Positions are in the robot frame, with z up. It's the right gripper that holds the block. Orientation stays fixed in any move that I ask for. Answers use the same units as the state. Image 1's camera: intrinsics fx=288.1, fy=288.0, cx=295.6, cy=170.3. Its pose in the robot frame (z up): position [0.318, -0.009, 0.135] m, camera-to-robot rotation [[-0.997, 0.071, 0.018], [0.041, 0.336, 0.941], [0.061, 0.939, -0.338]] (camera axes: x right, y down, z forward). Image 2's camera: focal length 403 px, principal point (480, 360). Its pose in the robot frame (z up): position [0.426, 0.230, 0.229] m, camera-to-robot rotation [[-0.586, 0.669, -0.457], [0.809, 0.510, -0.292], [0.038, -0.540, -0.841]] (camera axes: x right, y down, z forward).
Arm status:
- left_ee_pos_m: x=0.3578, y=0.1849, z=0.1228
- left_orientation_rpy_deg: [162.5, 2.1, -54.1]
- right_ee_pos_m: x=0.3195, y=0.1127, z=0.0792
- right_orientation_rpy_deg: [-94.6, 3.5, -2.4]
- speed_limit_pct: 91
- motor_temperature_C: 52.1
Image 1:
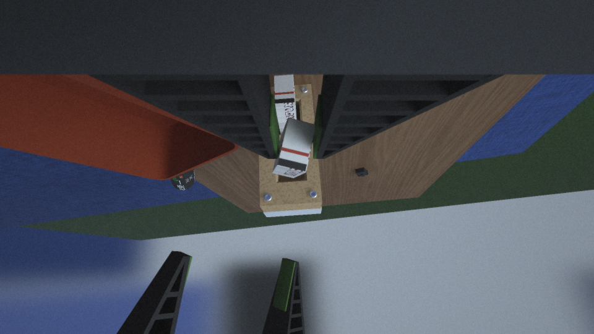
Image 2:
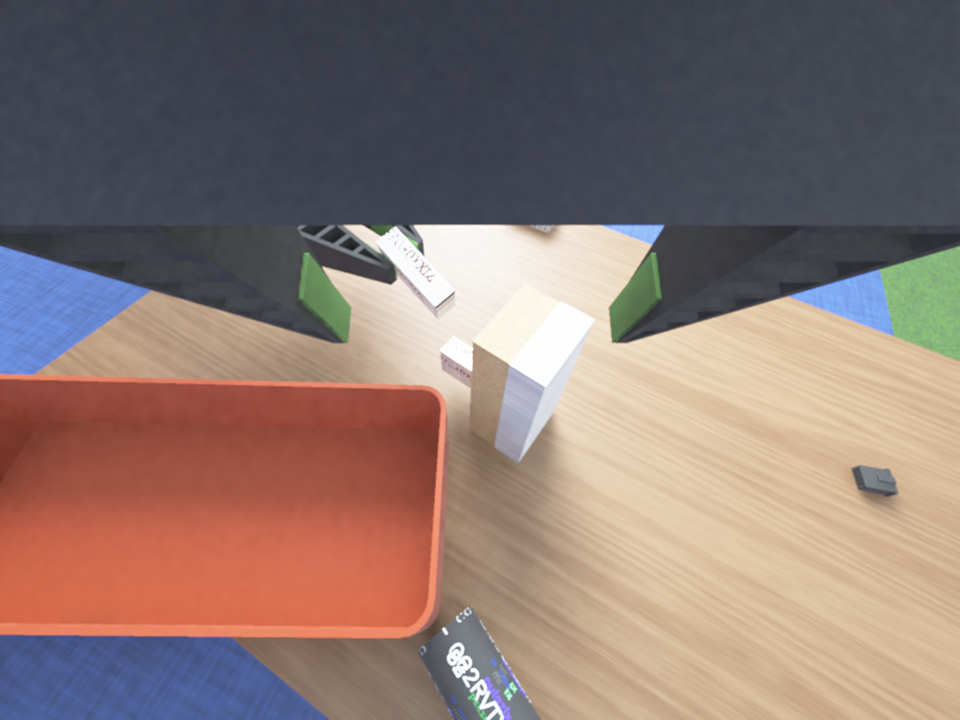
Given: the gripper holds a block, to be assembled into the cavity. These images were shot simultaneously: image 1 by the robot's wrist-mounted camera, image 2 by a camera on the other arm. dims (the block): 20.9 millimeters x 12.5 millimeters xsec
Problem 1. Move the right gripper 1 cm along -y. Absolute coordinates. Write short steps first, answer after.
Now at x=0.3195, y=0.1127, z=0.0792
Move by x=0.0000, y=-0.0100, z=0.0000
x: 0.3195 + 0.0000 = 0.3195
y: 0.1127 - 0.0100 = 0.1027
z: 0.0792 + 0.0000 = 0.0792
Final answer: x=0.3195, y=0.1027, z=0.0792
